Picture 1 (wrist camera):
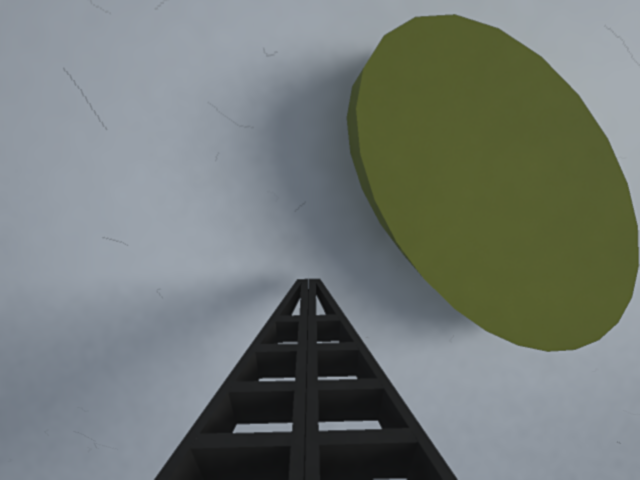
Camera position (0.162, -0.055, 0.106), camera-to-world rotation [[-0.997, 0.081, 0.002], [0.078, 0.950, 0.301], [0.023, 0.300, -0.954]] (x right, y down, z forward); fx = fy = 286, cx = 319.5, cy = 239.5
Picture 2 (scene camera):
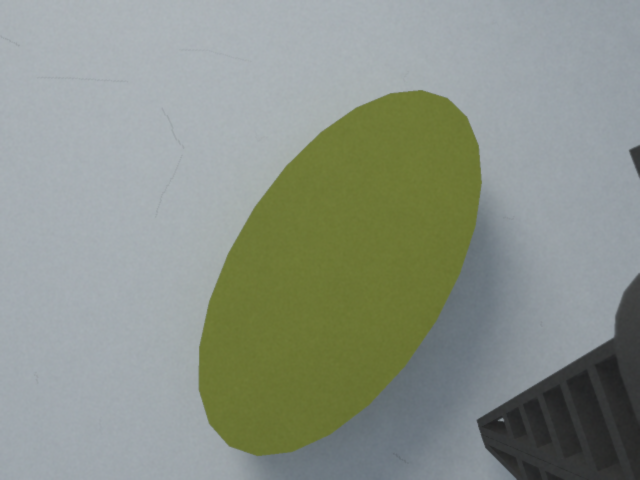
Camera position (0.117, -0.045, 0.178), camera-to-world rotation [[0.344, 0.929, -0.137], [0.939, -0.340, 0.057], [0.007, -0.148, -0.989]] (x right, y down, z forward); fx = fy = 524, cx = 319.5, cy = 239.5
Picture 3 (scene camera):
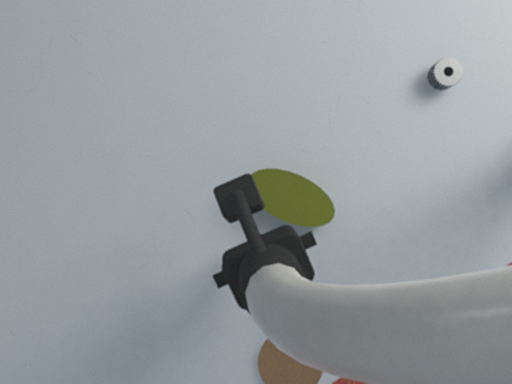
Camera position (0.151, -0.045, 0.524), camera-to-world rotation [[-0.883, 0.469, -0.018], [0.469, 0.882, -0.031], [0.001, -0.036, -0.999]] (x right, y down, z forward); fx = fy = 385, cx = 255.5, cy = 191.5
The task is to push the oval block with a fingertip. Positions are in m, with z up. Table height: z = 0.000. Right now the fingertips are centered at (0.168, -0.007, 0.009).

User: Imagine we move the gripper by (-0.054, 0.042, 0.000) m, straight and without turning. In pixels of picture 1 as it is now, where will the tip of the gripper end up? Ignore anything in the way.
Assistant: (446, 365)

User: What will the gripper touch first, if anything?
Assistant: Nothing
